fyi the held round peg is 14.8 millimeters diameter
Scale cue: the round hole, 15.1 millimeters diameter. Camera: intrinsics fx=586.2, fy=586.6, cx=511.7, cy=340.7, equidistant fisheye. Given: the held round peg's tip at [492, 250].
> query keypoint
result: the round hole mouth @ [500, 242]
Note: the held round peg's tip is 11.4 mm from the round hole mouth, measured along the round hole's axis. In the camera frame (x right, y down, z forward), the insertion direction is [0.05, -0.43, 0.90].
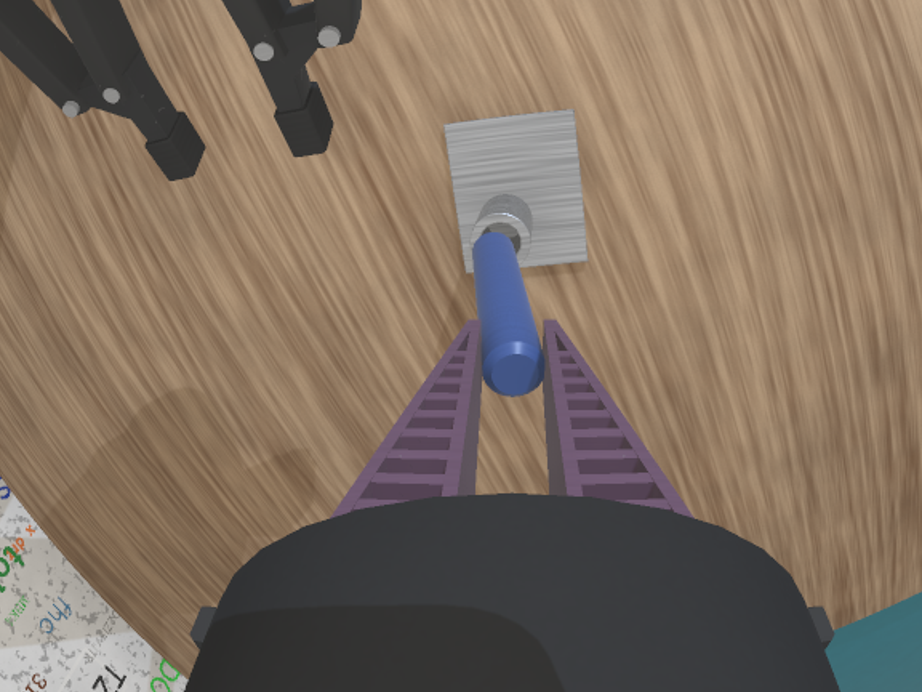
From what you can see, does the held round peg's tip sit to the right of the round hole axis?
No
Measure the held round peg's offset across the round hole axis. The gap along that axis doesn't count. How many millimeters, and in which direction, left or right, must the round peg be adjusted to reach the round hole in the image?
1.9 mm, right
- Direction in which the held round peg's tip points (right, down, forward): [-0.09, -0.48, 0.87]
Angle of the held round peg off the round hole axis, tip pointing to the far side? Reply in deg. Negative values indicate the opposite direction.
-1.2
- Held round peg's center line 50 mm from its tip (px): [503, 311]
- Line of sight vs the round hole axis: 16.3°
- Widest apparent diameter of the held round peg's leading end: 31 px
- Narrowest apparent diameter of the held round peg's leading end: 28 px
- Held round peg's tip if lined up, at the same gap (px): [498, 251]
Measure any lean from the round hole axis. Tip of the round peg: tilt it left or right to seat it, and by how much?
Right by 8.5°
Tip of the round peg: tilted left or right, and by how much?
Left by 8.5°
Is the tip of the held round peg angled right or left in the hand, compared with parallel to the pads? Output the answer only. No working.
Left
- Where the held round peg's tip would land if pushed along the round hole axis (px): [495, 241]
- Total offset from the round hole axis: 1.9 mm
